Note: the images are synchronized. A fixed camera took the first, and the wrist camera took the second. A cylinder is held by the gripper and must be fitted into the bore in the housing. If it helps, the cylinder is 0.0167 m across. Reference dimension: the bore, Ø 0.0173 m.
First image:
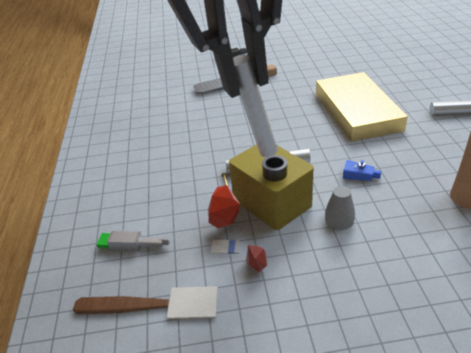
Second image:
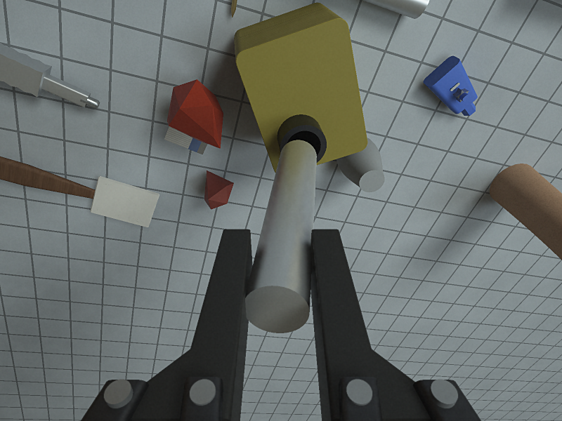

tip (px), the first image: x=268, y=151
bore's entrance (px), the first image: x=274, y=162
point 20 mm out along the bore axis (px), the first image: x=274, y=144
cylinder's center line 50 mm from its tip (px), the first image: x=253, y=105
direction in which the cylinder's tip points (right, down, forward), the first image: [0.29, 0.73, 0.62]
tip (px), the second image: x=298, y=157
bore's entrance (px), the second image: x=303, y=147
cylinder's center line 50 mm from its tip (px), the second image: x=289, y=216
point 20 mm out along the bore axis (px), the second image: x=310, y=167
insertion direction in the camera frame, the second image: [-0.12, -0.59, 0.80]
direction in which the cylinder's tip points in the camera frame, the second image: [0.10, -0.53, 0.84]
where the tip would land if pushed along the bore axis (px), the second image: x=294, y=144
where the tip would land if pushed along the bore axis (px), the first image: x=269, y=163

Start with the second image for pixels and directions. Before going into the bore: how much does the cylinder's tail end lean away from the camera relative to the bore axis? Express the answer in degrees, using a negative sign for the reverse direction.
-8

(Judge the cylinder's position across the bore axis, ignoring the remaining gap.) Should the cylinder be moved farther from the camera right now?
Yes

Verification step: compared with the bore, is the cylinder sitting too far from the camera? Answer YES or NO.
NO

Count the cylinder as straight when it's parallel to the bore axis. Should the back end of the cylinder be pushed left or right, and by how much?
Right, 10°
